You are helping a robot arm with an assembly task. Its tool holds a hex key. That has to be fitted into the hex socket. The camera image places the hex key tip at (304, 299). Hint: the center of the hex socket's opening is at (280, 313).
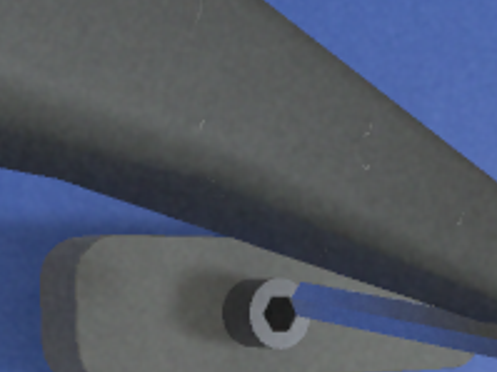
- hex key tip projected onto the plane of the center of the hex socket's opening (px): (258, 298)

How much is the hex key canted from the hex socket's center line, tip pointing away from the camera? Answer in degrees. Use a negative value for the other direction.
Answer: -6

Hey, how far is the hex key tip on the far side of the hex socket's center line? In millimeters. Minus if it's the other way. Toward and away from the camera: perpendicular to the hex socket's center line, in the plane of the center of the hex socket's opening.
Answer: -3.8
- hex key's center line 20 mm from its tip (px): (406, 319)

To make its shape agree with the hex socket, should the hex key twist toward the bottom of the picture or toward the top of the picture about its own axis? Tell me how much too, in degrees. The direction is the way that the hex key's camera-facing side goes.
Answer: 4° down
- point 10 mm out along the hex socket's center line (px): (319, 314)
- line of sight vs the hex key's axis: 41°

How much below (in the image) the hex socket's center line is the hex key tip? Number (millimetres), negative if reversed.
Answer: -2.1
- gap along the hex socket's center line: 11.8 mm
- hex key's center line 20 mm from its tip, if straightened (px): (394, 299)
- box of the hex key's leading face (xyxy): [290, 281, 319, 316]
